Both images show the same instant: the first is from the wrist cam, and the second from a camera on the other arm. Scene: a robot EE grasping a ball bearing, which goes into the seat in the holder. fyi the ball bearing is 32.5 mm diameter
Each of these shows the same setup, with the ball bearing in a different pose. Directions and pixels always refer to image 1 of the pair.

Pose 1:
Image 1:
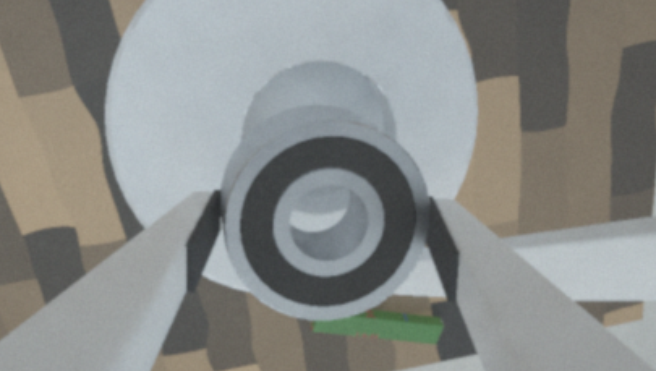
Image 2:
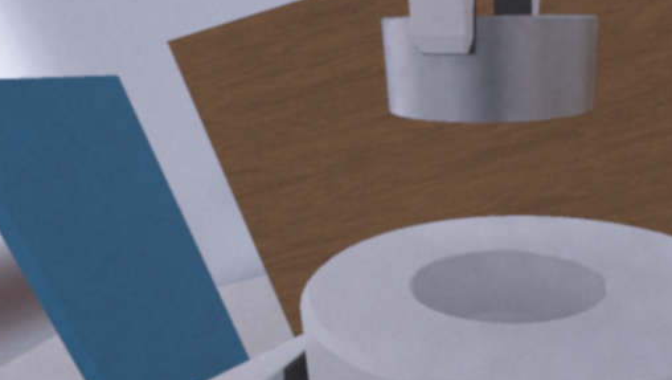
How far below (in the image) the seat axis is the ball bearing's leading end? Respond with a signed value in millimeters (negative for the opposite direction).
4.2
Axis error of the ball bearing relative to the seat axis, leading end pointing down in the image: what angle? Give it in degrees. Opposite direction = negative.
-0.7
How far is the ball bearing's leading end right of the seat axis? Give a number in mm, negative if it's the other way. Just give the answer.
-4.4
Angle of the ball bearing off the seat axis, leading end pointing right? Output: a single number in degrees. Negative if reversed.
-3.1

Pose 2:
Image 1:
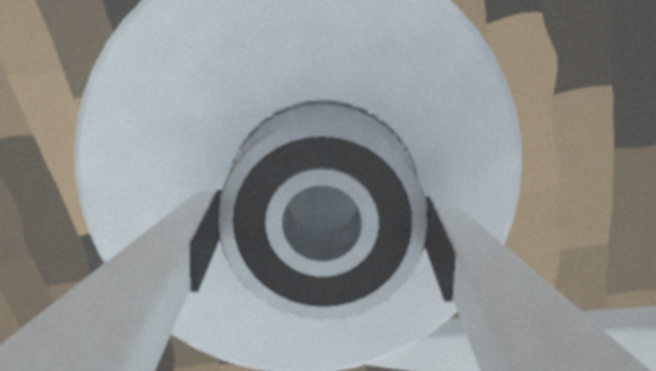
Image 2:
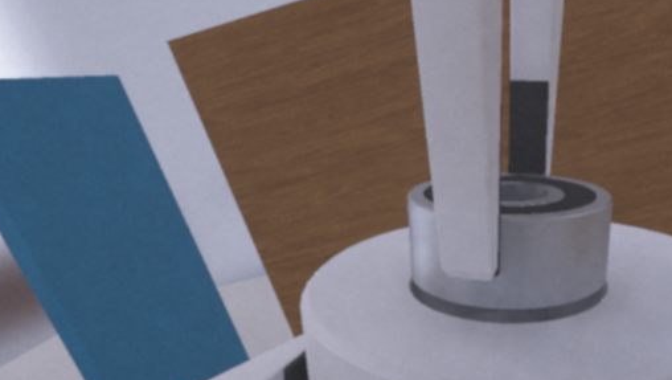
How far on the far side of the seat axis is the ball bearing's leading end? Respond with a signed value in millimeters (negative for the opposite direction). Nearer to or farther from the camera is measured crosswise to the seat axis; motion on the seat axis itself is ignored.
0.0
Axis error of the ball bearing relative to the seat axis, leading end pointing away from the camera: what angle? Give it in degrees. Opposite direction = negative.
0.1
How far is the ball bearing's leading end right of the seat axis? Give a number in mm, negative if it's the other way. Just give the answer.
0.0
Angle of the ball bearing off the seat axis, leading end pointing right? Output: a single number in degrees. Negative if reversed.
0.0
